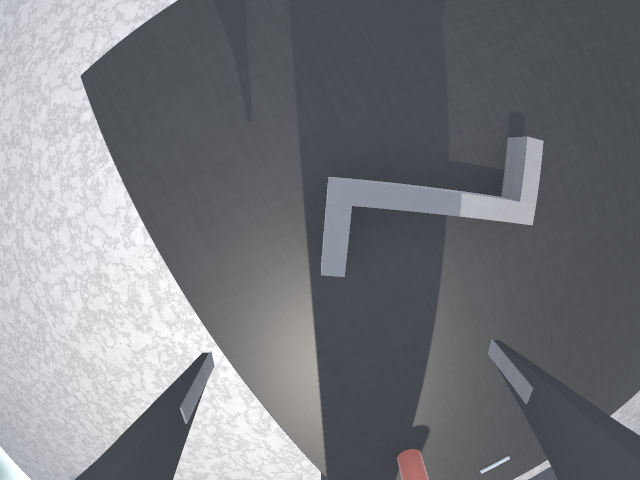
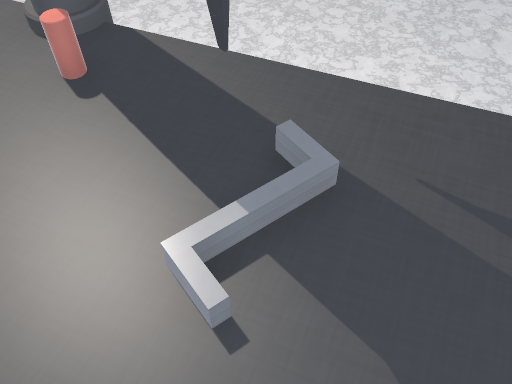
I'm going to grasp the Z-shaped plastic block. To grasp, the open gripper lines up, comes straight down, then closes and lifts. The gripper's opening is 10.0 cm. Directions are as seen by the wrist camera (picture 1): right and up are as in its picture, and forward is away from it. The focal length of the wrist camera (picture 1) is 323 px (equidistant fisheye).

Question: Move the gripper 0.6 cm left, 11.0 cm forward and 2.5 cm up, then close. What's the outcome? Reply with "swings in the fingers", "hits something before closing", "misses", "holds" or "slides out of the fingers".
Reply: holds
